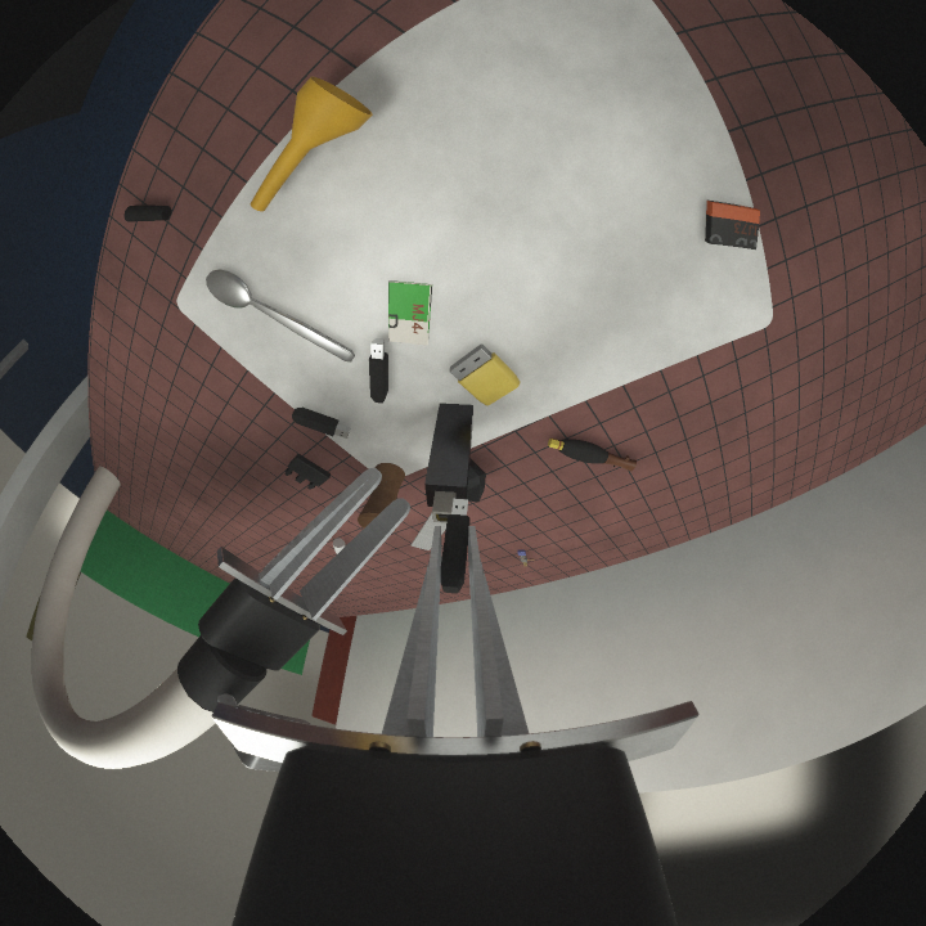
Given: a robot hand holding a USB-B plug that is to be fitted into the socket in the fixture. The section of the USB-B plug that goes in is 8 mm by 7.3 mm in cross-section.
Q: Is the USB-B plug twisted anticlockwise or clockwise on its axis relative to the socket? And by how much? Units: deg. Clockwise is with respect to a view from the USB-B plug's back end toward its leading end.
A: Hard to tell from this view: probably between 13 deg clockwise and 28 deg anticlockwise. I'd look again from closer, or from another side.

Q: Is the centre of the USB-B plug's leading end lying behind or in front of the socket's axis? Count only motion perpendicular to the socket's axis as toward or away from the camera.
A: in front

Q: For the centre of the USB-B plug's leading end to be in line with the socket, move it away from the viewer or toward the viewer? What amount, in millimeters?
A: away, 26.4 mm

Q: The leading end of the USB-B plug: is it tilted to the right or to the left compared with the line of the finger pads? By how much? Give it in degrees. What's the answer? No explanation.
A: right, 6 deg
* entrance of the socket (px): [443, 517]
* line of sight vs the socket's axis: 59 deg
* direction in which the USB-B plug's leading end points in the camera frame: [0.11, -0.73, 0.67]
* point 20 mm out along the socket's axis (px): [439, 546]
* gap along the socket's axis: 5.2 mm
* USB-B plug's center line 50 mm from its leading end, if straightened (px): [452, 588]
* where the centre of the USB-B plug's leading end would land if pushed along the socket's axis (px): [461, 495]
